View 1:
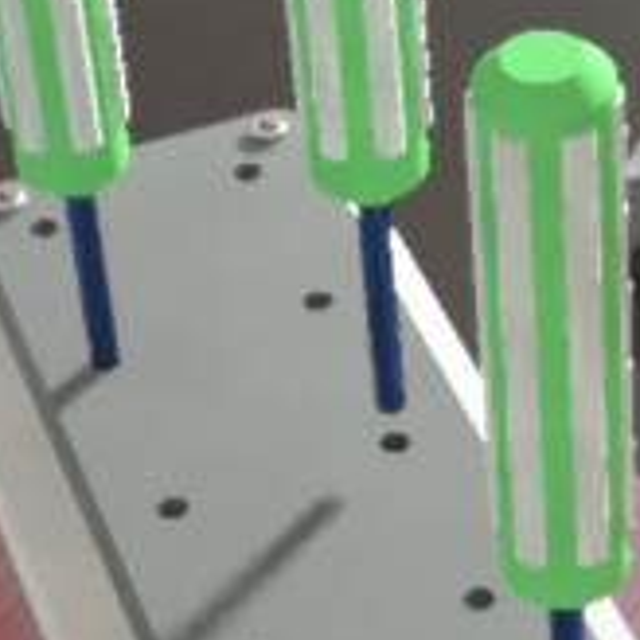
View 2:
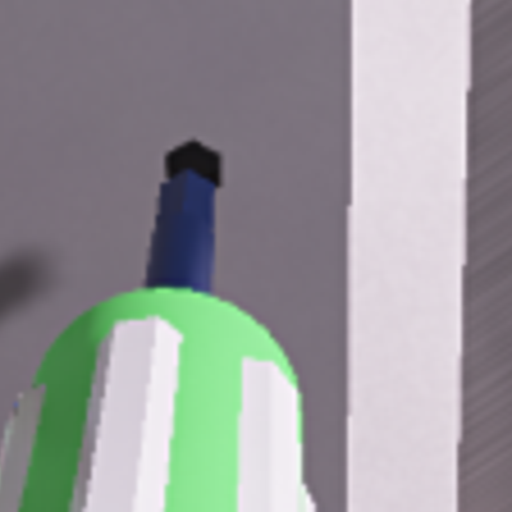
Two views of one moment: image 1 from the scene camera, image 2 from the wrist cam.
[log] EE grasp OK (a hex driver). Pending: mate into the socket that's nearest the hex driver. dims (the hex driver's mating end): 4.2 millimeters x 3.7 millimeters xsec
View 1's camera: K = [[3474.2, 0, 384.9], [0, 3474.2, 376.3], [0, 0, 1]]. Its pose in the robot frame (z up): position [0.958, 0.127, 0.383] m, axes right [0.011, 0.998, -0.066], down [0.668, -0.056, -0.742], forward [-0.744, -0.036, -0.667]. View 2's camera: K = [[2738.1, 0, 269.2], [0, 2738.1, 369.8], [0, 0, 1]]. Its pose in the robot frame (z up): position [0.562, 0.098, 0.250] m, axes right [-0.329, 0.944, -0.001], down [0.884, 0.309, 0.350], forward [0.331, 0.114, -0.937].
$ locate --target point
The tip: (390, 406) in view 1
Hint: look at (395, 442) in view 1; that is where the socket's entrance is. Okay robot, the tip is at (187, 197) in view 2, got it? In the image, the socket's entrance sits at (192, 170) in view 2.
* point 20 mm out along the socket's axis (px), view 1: (385, 331)
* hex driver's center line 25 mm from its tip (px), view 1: (377, 263)
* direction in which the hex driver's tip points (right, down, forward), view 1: [0.07, 0.74, 0.67]
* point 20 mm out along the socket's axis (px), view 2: (184, 258)
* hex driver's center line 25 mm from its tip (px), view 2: (175, 319)
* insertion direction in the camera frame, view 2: [0.00, -0.35, 0.94]
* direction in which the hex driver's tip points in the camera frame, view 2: [0.00, -0.35, 0.94]
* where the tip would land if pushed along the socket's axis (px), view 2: (190, 170)
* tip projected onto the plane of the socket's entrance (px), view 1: (393, 443)
